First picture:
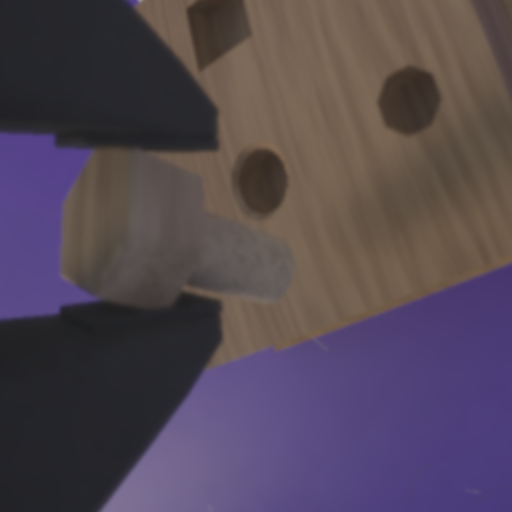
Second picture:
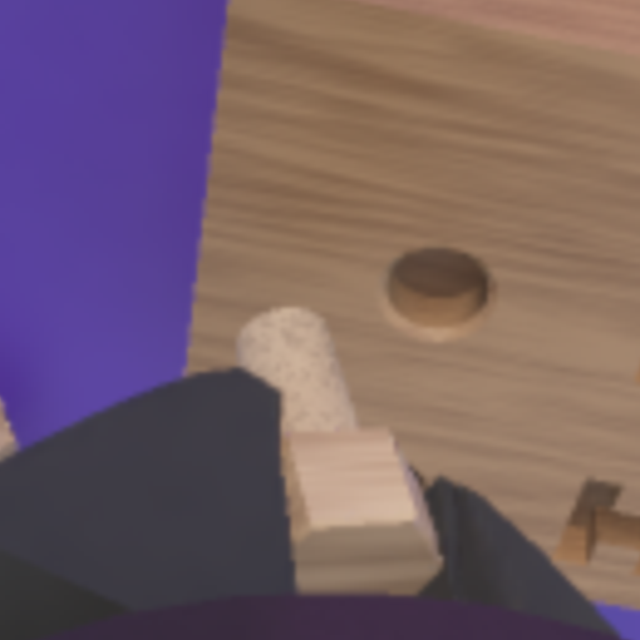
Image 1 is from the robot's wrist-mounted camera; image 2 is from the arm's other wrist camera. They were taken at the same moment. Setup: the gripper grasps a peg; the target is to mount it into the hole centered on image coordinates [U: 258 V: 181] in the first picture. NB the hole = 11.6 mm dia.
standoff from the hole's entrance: 7.8 mm
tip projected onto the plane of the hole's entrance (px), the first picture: [303, 265]
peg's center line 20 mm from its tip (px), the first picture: [176, 242]
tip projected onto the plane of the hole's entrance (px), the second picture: [288, 292]
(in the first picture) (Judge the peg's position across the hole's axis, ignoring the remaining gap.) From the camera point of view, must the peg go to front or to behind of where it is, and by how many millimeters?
To behind, 8.1 mm
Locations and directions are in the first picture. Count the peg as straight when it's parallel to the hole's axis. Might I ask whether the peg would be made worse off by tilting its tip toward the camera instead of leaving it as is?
Yes
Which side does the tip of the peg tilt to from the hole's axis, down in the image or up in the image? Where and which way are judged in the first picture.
down
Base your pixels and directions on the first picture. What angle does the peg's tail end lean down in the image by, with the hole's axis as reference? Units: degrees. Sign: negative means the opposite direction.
-18
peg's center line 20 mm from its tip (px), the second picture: [318, 471]
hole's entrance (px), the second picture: [437, 294]
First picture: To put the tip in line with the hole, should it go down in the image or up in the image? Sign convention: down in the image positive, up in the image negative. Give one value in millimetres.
-14.9
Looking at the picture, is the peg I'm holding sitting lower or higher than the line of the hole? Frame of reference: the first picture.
lower
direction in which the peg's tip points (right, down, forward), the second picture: [-0.20, -0.74, 0.64]
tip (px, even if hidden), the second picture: [280, 336]
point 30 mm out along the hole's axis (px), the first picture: [124, 181]
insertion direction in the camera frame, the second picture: [0.11, -0.71, 0.70]
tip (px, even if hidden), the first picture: [275, 271]
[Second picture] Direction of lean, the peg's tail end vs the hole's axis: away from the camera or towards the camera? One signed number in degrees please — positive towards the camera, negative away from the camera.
-3
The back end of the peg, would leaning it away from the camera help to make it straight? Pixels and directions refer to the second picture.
No
